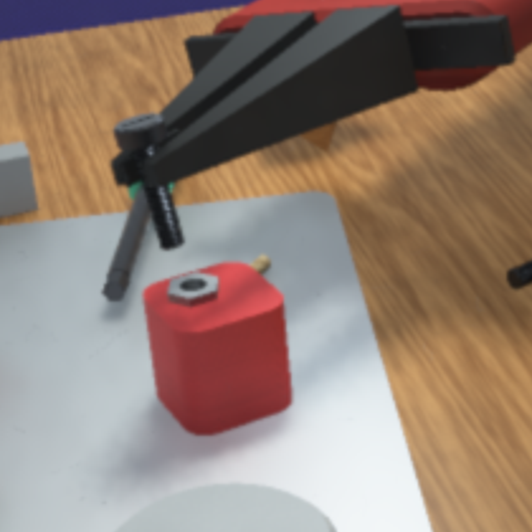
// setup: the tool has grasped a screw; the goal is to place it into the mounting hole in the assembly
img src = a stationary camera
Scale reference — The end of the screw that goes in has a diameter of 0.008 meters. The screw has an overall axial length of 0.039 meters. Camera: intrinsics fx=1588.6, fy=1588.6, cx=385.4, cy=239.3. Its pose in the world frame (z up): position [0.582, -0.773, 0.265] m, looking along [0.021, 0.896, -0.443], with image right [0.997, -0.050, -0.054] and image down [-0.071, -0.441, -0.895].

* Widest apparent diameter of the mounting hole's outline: 29 px
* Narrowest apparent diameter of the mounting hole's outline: 13 px
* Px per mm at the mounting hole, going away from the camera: 1.5

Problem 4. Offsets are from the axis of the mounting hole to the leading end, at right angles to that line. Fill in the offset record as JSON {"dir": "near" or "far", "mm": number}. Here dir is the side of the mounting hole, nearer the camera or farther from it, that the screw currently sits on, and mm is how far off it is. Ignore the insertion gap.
{"dir": "near", "mm": 6.0}

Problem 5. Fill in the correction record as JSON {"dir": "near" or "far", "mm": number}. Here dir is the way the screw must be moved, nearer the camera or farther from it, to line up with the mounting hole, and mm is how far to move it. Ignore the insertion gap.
{"dir": "far", "mm": 6.0}
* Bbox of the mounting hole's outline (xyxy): [178, 278, 207, 291]
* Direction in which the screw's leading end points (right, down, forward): [0.21, 0.91, 0.35]

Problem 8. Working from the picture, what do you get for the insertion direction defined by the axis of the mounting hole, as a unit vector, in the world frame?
[0.00, 0.00, -1.00]
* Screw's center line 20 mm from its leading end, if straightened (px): [165, 184]

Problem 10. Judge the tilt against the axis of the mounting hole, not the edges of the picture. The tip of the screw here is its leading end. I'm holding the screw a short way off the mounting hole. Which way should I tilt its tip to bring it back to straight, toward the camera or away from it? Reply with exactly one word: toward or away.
away

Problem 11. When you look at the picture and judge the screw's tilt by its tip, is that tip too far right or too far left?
The tip is too far right.

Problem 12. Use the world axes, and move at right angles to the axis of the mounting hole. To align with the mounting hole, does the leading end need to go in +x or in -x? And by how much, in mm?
+x, 3.8 mm
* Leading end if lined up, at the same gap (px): [187, 234]

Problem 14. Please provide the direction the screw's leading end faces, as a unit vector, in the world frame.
[0.15, -0.09, -0.98]
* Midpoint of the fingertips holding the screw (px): [134, 175]
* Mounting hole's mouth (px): [193, 284]
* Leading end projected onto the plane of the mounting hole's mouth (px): [179, 295]
